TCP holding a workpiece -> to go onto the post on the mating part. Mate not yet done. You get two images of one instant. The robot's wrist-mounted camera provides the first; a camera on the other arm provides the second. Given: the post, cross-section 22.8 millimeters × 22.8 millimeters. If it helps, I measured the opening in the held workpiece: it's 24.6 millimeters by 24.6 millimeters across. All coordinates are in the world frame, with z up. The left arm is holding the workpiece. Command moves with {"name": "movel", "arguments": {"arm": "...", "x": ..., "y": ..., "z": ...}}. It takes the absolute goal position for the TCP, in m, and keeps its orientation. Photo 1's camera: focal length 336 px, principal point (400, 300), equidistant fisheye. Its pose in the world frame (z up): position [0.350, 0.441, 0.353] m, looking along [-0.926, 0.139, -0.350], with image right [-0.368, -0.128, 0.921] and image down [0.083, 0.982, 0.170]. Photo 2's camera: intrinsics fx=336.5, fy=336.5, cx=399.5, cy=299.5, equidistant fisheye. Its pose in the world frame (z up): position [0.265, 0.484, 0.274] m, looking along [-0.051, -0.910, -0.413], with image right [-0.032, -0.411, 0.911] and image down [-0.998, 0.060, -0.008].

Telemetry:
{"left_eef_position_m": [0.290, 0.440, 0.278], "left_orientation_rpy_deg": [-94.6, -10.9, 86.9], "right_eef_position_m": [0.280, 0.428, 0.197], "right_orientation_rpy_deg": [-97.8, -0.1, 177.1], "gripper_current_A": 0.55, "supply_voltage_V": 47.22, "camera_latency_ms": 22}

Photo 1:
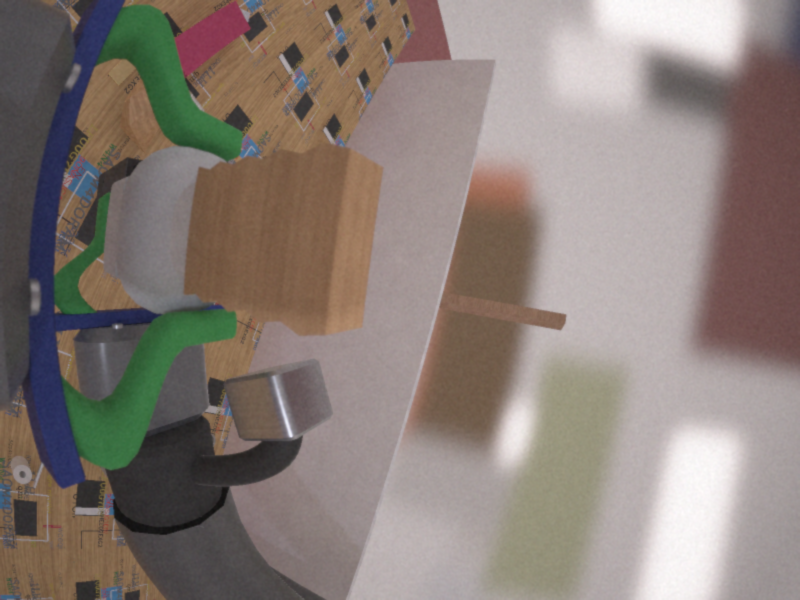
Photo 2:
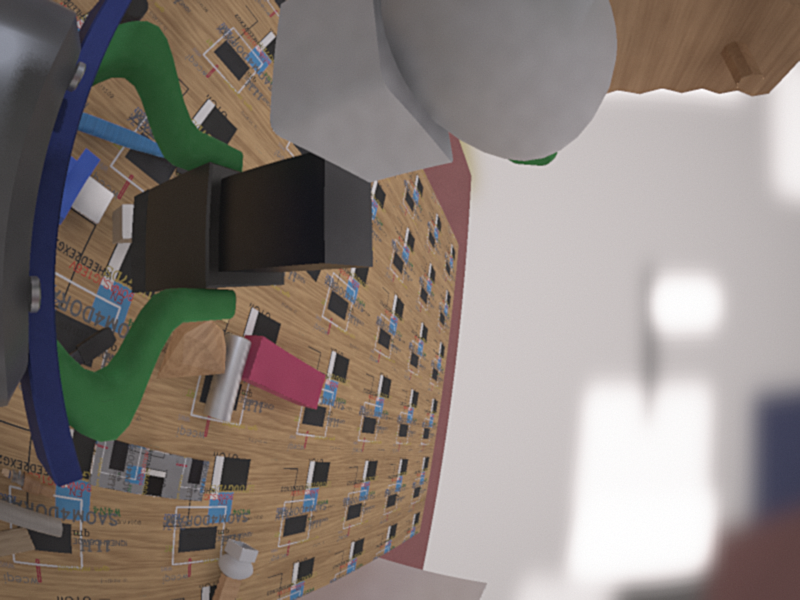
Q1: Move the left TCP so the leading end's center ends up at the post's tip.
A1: {"name": "movel", "arguments": {"arm": "left", "x": 0.271, "y": 0.421, "z": 0.271}}
